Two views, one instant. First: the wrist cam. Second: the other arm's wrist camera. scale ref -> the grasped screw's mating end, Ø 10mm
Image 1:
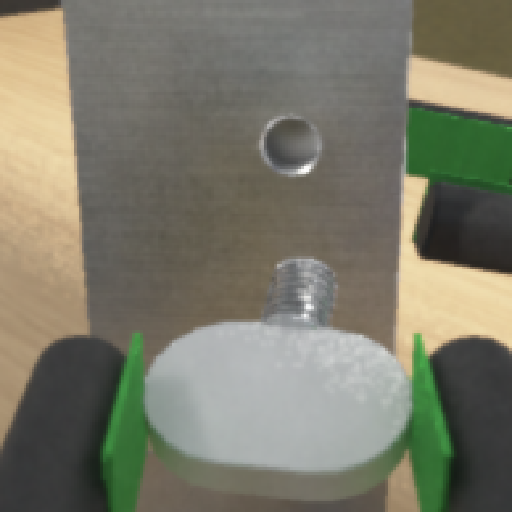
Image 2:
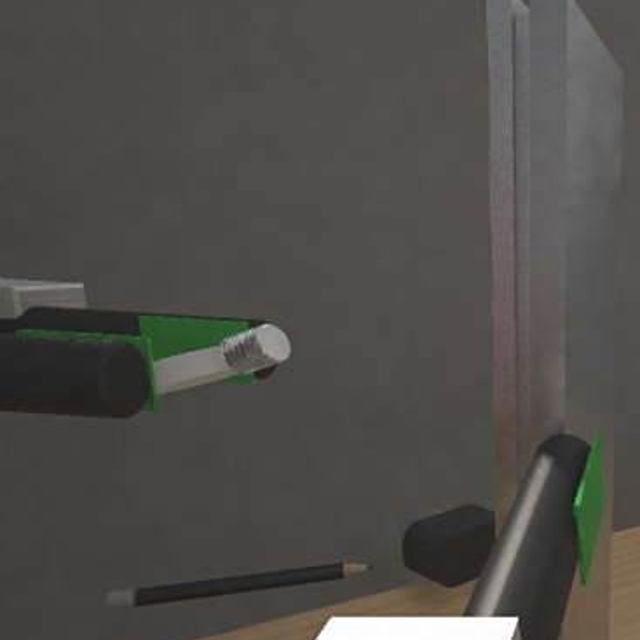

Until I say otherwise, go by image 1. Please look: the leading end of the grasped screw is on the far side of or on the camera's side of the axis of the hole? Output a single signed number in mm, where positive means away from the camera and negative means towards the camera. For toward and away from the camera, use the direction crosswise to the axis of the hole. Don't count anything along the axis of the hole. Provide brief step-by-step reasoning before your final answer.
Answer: Image 1: tip at [305, 281], hole at [290, 145]
Image 2: tip at [275, 342], hole at [522, 347]
Let g be the gap along the axis, d the offset away from image 1's camera, and s the offset to the right in image 1
s ≈ 5.1 mm
In image 1 it looks 19.1 mm out along the axis: 0.29 g + 0.96 d - 0.04 s = 19.1
In image 2 it looks 60.2 mm out along the axis: 0.96 g - 0.07 d + 0.28 s = 60.2
Solving: g = 61.3 mm, d = 1.6 mm
Answer: 1.6
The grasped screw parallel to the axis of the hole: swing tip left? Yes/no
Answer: yes
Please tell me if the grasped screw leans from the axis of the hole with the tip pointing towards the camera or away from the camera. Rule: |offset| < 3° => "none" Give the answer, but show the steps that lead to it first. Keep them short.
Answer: If it were straight, the grasped screw would be seen about 24° from end-on
It's seen about 45° from end-on
Its back end leans 45 - 24 = 21° away from the camera, so its tip points towards the camera
Answer: towards
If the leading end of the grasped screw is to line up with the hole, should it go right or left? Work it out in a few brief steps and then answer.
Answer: Tip at [305, 281], hole at [290, 145]
Gap along the axis ≈ 61.5 mm
Pushed straight in, it lands at [316, 155]
Its miss has a component of 26.4 px right
Scale that way ≈ 5.14 px/mm
Offset = 26.4 / 5.14 = 5.1 mm
Answer: left
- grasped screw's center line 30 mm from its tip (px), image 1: [270, 439]
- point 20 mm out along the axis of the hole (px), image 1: [285, 178]
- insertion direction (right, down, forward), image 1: [0.06, -0.44, 0.90]
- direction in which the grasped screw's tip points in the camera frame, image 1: [0.17, -0.72, 0.68]
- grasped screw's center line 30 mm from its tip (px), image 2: [183, 374]
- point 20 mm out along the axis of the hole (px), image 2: [445, 343]
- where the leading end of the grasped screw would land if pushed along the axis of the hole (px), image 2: [516, 358]
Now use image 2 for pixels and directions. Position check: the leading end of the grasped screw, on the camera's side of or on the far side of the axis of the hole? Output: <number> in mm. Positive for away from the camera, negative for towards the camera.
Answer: -4.6
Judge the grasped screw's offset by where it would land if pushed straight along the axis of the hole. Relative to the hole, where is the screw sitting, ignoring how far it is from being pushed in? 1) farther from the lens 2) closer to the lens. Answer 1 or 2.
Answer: 2
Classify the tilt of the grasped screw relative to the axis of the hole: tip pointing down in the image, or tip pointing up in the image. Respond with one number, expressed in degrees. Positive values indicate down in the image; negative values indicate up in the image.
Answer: -19
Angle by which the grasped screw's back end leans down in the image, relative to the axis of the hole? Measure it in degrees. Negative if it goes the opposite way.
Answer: 19
